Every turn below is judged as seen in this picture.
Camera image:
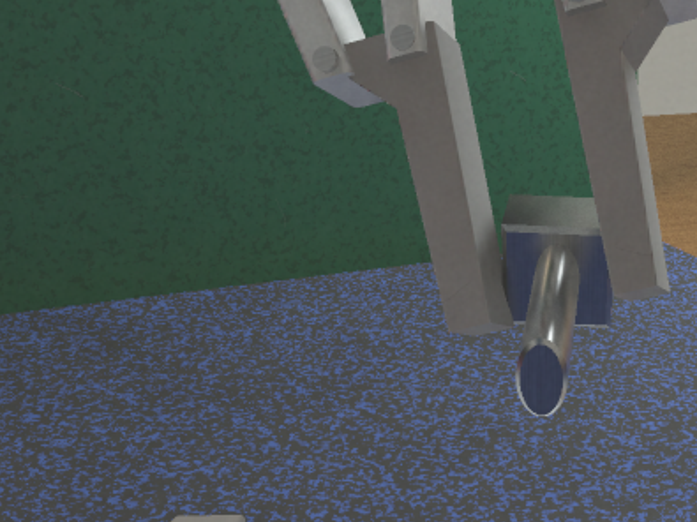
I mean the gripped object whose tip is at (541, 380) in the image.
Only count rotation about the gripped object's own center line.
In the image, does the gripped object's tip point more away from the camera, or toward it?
Toward

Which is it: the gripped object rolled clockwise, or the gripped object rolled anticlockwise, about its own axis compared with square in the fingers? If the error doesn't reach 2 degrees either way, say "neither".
Clockwise
